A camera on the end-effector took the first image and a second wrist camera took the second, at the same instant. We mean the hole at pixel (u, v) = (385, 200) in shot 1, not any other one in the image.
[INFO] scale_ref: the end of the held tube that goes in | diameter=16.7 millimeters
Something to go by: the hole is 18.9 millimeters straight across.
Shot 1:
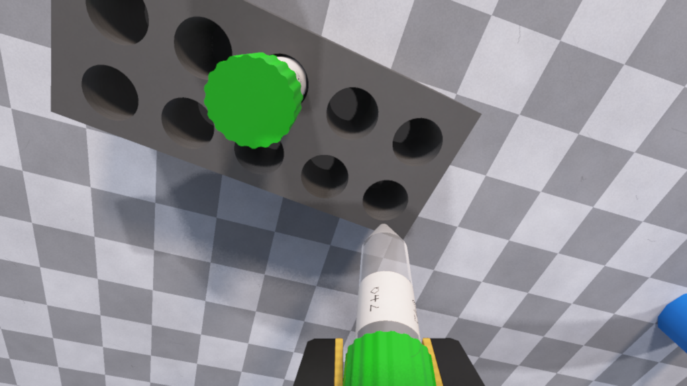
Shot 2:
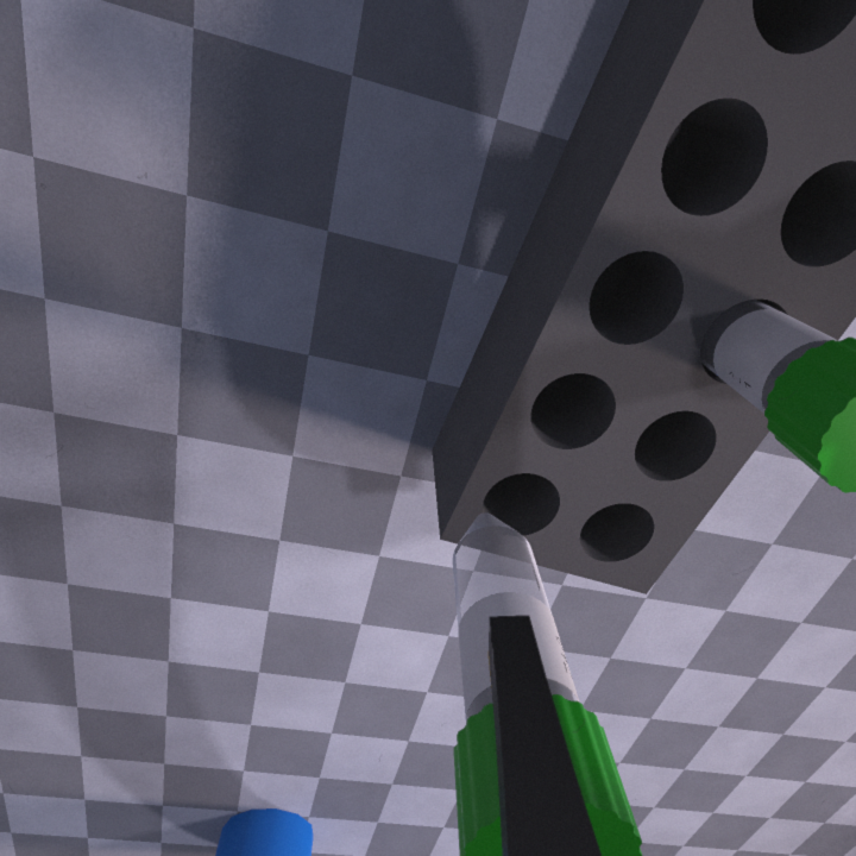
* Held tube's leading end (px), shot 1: (383,228)
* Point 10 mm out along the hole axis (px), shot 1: (388,213)
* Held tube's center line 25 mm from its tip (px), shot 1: (384,269)
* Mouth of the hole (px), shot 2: (521,505)
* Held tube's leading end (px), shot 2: (484,520)
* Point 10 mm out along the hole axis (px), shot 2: (529,532)
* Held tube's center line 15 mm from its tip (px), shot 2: (492,560)
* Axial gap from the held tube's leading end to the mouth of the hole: 0.0057 m
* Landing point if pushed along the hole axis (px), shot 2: (481,505)
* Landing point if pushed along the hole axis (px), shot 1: (381,220)
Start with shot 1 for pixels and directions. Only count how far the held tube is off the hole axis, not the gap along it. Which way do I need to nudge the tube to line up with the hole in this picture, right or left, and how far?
Right, 3.4 mm
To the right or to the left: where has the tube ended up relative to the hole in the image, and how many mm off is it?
To the left, 3.4 mm
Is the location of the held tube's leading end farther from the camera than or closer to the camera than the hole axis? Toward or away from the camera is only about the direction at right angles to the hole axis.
Farther
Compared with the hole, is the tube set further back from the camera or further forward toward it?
Further back
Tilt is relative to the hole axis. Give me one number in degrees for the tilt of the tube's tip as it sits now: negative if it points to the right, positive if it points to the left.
-6°
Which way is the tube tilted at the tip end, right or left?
Right
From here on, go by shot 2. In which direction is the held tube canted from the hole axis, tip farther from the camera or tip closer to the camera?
Farther
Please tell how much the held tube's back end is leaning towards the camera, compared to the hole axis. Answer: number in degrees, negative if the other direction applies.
6
